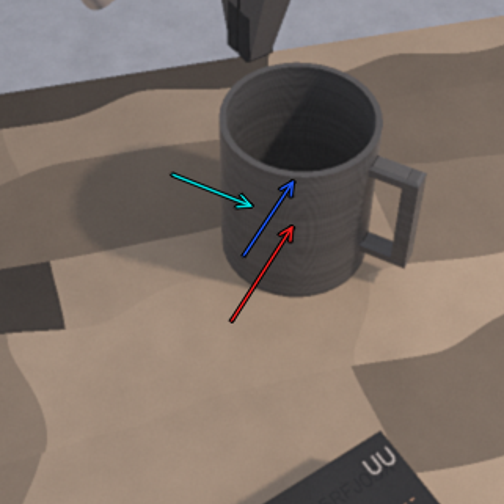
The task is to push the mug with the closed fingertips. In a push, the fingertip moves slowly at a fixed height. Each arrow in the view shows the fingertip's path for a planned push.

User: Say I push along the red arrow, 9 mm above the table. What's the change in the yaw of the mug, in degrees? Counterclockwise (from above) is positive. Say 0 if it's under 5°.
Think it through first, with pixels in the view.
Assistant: The push goes from [231, 320] to [291, 227].
In the view, it goes mostly up.
The center of mass is at [306, 193]. Projected to the push's height, it's at [303, 232].
The push's line passes left of the center of mass.
Pushing up, left of the center of mass, turns it clockwise.
Answer: -39
